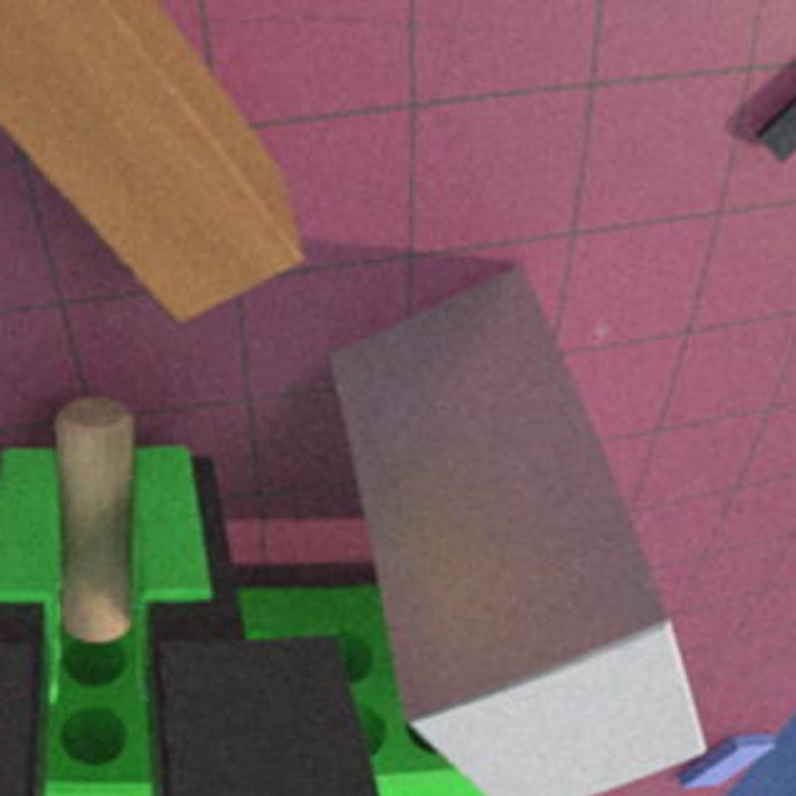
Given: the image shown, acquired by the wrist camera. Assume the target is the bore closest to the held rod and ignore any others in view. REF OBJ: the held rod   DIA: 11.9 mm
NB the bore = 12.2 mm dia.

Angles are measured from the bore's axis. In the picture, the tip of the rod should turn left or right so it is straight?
left
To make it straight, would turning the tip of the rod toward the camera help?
No
